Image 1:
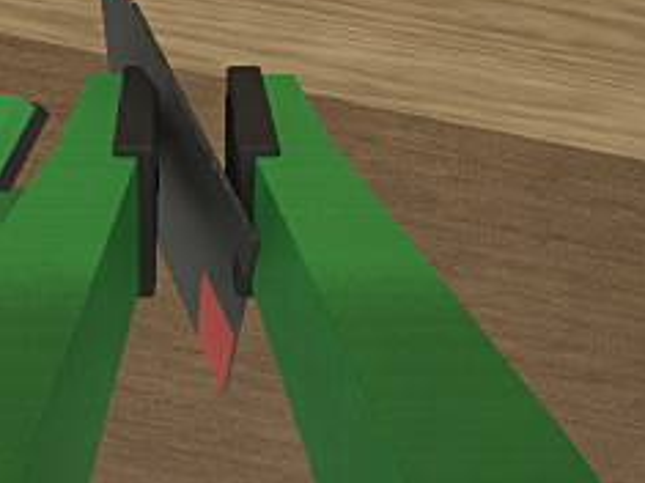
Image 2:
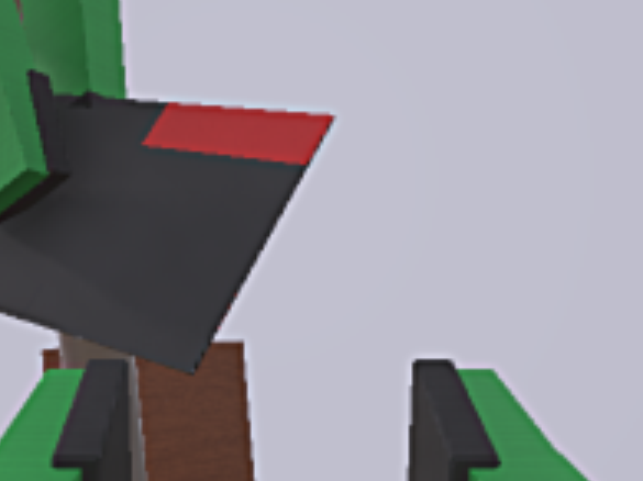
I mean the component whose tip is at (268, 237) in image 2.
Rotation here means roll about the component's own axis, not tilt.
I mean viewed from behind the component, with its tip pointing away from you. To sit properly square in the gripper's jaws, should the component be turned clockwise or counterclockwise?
Clockwise
